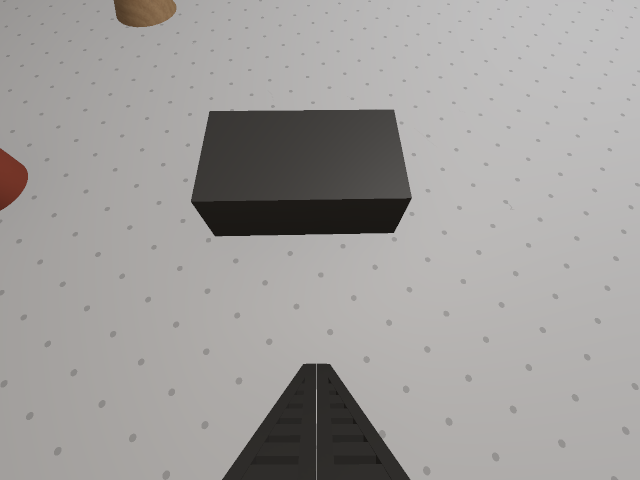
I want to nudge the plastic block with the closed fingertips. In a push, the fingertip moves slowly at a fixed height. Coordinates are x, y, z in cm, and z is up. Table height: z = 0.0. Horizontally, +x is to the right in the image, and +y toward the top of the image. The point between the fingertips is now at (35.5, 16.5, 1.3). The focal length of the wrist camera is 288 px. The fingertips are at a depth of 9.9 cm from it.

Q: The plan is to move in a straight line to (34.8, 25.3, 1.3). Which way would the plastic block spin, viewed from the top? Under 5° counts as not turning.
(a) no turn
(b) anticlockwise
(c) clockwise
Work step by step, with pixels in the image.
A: The push goes from (316, 382) to (303, 176).
In the image, it goes mostly up.
The center of mass is at (303, 173).
The push's line passes through the center of mass.
Pushing up, through the center of mass, slides it with almost no turn.
Answer: a

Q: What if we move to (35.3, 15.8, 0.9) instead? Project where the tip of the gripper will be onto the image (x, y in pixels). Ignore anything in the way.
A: (309, 403)

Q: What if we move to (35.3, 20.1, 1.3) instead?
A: (311, 280)

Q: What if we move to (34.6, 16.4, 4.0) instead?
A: (280, 385)
